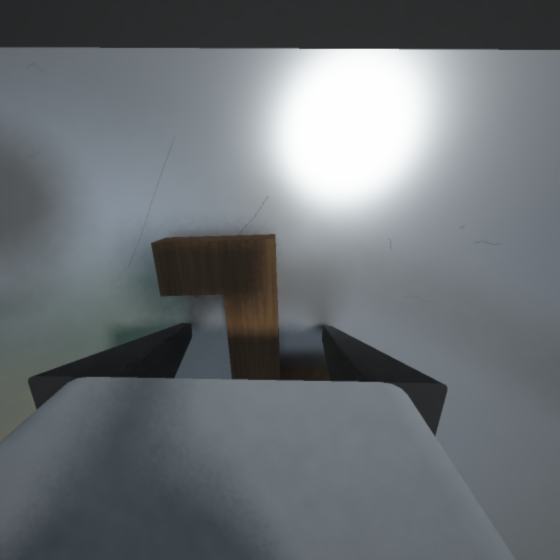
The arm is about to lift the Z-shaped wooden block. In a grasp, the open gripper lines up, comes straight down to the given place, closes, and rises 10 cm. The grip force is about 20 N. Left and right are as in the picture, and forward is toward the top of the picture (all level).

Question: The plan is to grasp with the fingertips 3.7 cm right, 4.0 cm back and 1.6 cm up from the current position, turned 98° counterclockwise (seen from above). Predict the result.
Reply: The fingers miss it, and close on air.
